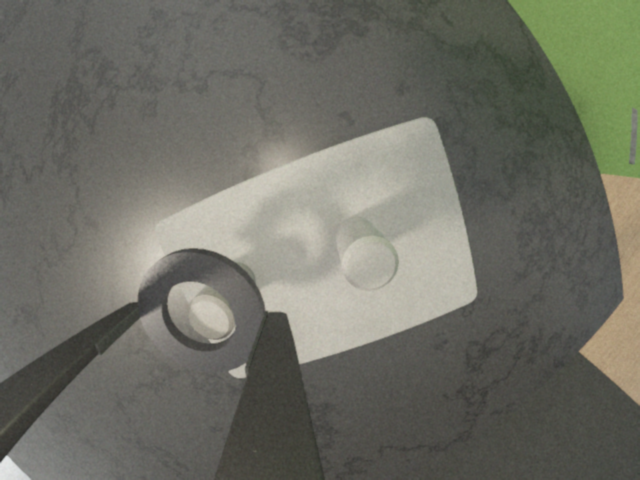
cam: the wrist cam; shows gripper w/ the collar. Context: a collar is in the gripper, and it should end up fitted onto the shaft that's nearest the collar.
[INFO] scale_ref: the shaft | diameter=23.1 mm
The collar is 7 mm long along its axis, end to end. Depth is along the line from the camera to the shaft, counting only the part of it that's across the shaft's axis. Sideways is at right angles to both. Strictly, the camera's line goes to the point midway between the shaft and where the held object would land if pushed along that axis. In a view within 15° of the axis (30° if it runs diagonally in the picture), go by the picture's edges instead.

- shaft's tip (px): (208, 320)
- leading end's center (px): (201, 311)
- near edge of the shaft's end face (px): (218, 306)
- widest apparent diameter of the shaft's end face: 43 px
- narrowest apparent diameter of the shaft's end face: 33 px
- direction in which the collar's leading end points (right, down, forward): [-0.07, -0.23, 0.97]
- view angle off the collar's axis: 33°
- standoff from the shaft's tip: 4.5 mm
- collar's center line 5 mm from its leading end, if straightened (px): (197, 317)
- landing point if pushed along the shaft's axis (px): (205, 306)

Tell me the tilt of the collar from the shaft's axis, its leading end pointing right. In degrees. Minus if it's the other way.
-3

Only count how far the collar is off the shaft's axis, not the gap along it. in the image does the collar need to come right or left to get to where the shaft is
right

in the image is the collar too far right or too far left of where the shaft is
too far left

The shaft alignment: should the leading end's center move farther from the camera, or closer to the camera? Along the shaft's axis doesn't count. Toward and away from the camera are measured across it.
farther

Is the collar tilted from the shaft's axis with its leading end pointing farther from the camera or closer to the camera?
farther
